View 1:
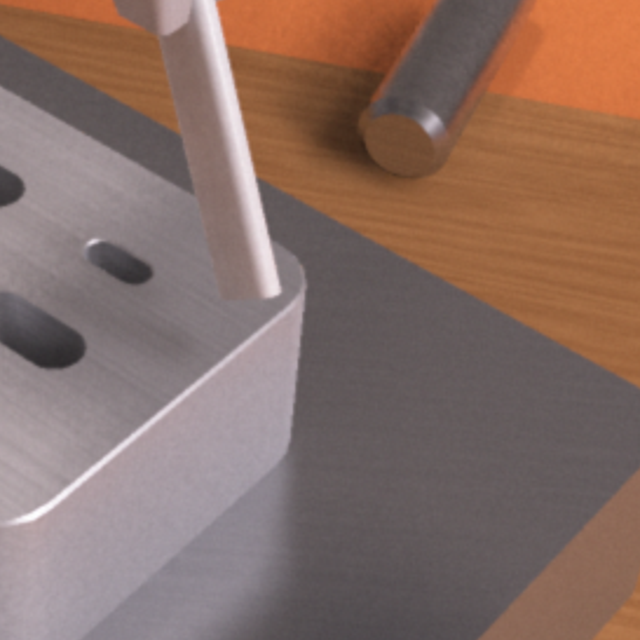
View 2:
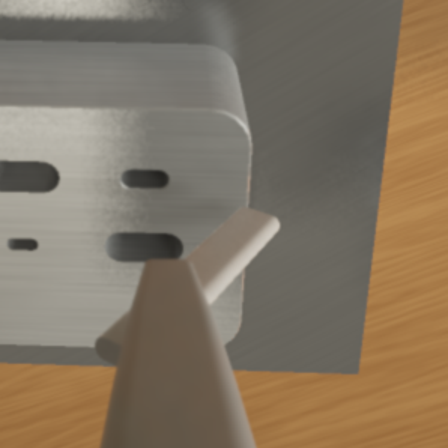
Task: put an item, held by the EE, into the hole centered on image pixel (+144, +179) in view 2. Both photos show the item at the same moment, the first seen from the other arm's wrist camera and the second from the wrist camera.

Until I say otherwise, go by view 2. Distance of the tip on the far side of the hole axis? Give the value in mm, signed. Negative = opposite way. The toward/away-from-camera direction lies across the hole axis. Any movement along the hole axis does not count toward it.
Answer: 4
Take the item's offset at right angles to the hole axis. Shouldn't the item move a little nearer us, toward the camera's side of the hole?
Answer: Yes
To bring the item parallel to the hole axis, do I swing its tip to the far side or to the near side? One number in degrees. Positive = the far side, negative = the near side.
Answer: -17
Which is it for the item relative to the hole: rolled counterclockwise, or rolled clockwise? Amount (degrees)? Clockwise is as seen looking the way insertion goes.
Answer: 0°
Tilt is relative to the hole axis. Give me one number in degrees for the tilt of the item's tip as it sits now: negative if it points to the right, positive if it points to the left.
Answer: -29°
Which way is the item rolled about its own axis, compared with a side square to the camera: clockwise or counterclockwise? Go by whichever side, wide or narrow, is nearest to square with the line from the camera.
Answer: counterclockwise
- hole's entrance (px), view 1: (118, 261)
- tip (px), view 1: (250, 295)
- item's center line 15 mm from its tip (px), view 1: (218, 156)
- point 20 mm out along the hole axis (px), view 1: (119, 119)
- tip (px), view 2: (258, 219)
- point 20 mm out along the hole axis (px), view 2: (142, 259)
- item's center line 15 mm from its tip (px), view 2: (221, 256)
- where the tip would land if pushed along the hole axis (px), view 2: (252, 189)
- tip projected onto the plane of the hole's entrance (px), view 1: (246, 350)
